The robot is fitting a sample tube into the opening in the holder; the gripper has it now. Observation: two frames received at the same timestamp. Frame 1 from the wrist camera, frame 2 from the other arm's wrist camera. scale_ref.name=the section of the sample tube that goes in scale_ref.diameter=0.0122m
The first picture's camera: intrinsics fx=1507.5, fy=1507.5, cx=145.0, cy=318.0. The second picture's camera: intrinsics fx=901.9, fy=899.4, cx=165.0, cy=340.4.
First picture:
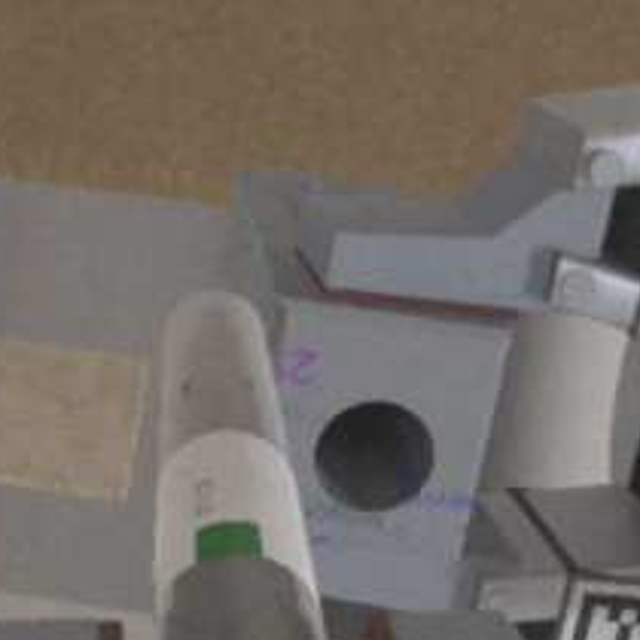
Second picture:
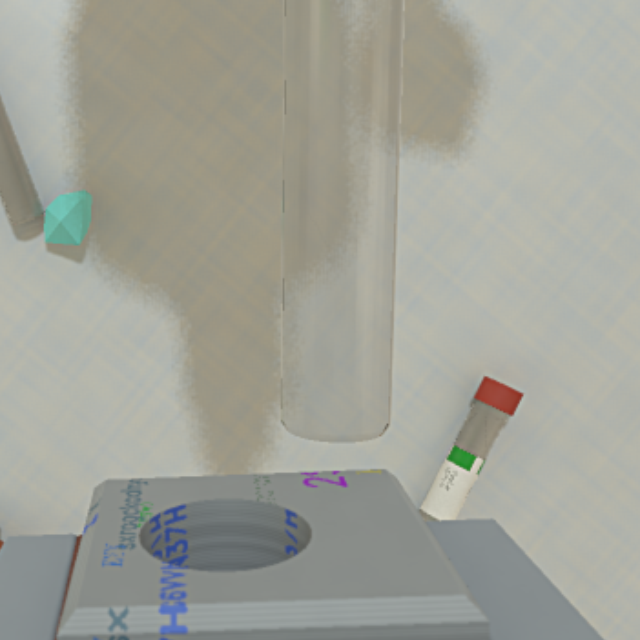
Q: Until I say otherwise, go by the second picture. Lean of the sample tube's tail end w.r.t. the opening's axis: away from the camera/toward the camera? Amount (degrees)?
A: 2° away
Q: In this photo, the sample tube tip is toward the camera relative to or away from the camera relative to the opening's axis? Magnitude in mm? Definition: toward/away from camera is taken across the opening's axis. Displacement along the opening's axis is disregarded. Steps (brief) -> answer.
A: The second picture: tip at [334, 428], opening at [224, 532]
The first picture: tip at [214, 336], opening at [374, 457]
Let g be the gap along the axis, d the offset away from the second picture's camera, and s the offset to the right in the second picture
s ≈ 11.0 mm
In the second picture it looks 11.2 mm out along the axis: 0.91 g + 0.41 d - 0.03 s = 11.2
In the first picture it looks -12.9 mm across the axis (right is positive): -0.81 d + 0.59 s = -12.9
Solving: g = 1.9 mm, d = 23.9 mm
Answer: 23.9 mm away
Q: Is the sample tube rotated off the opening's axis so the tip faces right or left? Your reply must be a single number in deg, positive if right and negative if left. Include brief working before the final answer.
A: Tip at [334, 428]
30 mm back along its center line: [340, 157]
If it were straight, that would be at [332, 157]
The difference has a component of 8.2 px right
At about 9.59 px/mm, that's 8.2 / 9.59 = 0.9 mm
Its tail end leans asin(0.9 / 30) = 2° that way, so its tip points left
Answer: -2
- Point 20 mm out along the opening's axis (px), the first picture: [400, 524]
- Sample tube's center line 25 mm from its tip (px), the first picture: [219, 400]
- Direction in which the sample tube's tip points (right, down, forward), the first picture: [0.02, -0.26, 0.97]
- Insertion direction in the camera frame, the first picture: [0.00, -0.30, 0.96]
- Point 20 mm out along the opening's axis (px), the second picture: [216, 311]
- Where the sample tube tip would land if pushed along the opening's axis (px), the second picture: [334, 443]
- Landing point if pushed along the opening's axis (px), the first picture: [213, 331]
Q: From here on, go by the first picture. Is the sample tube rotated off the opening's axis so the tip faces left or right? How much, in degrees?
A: 1° right
